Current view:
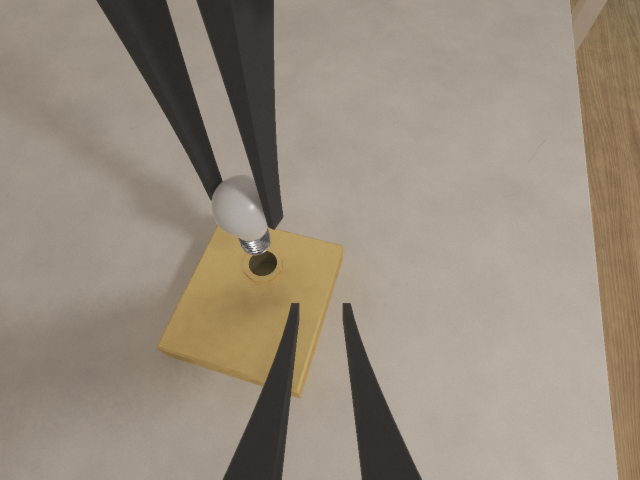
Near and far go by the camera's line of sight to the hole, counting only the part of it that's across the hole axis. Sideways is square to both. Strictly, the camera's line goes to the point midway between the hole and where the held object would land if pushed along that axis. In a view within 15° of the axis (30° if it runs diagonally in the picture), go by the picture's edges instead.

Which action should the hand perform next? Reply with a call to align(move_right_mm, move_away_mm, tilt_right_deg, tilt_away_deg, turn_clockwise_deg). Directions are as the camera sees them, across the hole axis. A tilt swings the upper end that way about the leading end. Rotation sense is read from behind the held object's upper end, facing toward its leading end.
align(0.0, 0.0, 0, 0, 0)

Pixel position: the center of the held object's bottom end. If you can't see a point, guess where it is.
(256, 242)

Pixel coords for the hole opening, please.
(262, 263)

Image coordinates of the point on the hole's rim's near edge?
(266, 275)

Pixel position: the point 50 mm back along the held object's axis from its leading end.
(237, 188)

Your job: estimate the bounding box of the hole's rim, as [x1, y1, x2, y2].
[248, 250, 277, 276]

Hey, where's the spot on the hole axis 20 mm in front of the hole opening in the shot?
(257, 247)

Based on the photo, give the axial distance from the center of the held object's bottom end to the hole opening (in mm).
26 mm

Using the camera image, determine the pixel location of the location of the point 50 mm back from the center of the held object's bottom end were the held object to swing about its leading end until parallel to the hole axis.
(238, 187)

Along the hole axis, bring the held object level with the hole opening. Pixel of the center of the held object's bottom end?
(262, 263)

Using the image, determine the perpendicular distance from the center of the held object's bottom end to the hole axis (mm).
0 mm
